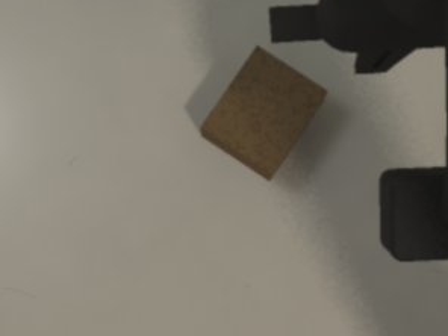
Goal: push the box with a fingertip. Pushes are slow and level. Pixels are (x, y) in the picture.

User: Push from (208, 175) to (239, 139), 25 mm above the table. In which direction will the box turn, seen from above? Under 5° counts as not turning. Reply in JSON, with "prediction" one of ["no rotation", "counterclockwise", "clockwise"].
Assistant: {"prediction": "no rotation"}
